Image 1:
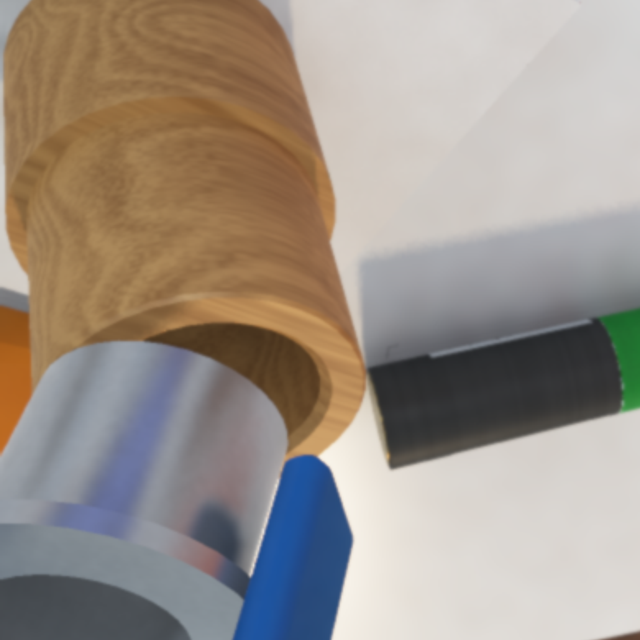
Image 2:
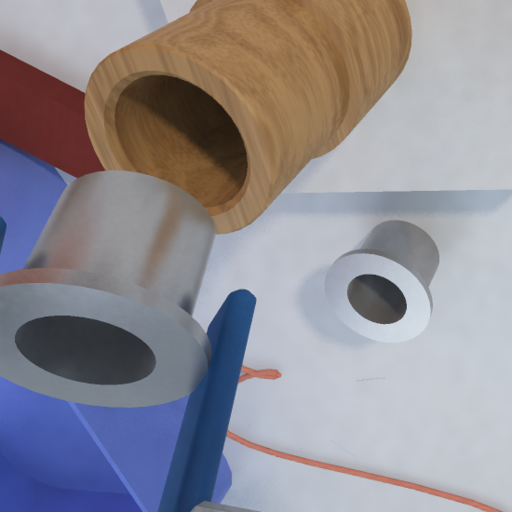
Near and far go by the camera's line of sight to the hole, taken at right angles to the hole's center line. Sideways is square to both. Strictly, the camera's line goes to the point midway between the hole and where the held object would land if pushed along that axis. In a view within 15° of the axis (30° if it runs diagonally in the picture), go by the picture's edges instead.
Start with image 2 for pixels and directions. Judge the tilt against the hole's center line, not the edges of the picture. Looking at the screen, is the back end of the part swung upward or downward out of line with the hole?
downward
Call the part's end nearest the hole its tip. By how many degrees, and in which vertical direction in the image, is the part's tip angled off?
21° up
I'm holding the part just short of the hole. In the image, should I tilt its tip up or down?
Down
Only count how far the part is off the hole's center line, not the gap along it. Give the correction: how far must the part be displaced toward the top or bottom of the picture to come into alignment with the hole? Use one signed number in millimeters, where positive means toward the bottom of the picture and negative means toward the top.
-5 mm
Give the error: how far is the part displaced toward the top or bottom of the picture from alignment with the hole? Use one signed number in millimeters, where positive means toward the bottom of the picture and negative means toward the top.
+5 mm
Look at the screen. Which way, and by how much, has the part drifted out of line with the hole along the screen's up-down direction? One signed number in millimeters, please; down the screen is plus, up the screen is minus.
+5 mm
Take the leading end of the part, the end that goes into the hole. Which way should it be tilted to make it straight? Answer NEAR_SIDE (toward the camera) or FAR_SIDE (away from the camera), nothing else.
NEAR_SIDE
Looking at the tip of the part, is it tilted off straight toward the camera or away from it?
Away
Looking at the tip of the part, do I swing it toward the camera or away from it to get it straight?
Toward
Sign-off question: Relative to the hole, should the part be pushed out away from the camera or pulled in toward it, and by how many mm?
In toward the camera, 7 mm
